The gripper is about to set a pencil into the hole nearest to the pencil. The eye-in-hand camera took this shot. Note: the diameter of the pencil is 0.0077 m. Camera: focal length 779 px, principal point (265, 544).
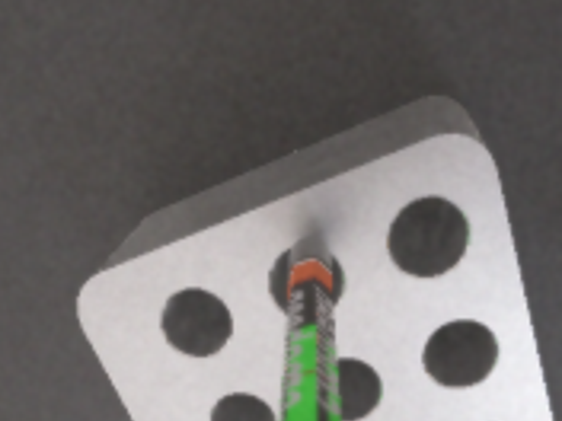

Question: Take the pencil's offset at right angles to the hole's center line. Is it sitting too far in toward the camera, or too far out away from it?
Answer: Too far in toward the camera
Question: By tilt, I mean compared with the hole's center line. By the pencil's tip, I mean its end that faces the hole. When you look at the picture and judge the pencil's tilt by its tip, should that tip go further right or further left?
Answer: The tip should go further right.
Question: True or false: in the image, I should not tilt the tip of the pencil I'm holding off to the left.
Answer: True
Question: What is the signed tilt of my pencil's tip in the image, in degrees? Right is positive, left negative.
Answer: -4.0°
